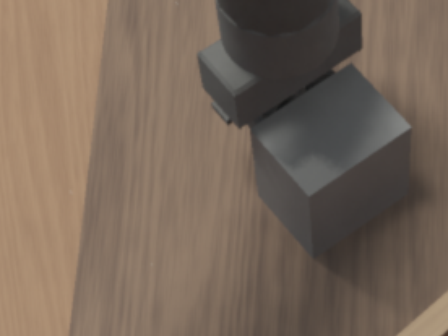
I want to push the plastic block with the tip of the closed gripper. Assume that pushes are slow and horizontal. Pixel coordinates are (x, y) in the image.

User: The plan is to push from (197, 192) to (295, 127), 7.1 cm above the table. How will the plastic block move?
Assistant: It slides, and turns clockwise by about 10° (seen from above).
